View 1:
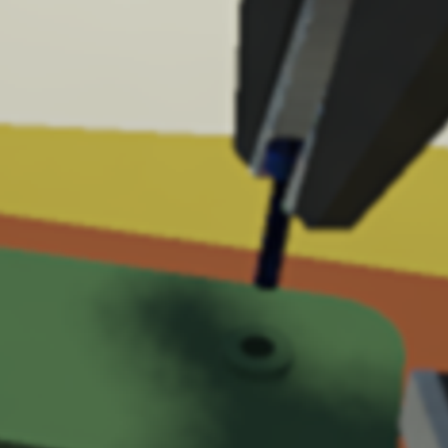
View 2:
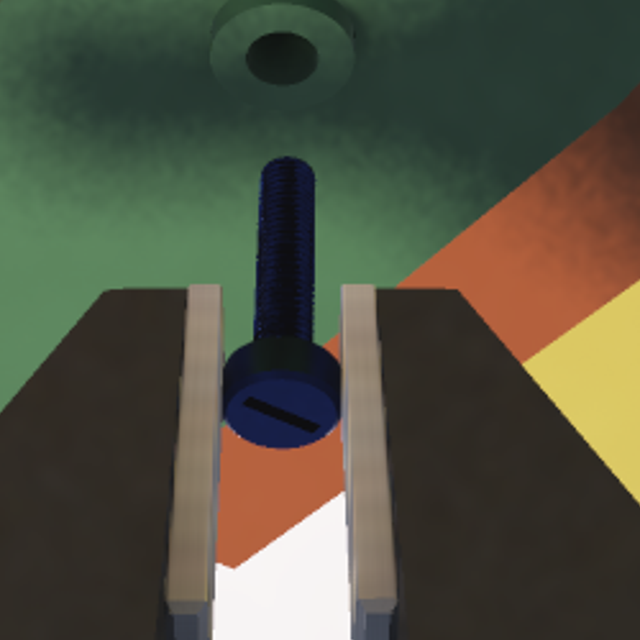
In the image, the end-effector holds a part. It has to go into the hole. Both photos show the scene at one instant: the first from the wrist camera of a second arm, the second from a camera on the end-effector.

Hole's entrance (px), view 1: [257, 346]
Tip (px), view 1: [265, 284]
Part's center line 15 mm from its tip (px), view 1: [283, 193]
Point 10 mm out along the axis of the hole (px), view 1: [264, 293]
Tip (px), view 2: [287, 175]
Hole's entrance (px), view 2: [282, 59]
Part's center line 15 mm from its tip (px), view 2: [283, 331]
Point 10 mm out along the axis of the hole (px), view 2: [281, 154]
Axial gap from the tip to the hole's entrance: 11.9 mm
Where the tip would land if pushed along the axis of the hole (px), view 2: [288, 61]
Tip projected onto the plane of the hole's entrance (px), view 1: [257, 348]
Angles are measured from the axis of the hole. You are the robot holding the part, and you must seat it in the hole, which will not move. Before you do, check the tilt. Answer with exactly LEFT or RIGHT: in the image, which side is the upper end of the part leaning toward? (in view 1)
RIGHT
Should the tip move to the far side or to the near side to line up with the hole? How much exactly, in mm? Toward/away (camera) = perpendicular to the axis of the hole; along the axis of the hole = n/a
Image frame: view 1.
0.5 mm to the far side
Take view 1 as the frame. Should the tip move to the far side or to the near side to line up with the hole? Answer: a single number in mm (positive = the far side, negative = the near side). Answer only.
+0.5
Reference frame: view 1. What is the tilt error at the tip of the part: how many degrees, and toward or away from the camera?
3° toward the camera
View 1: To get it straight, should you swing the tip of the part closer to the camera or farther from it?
farther
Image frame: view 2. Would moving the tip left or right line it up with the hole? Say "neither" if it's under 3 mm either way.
neither
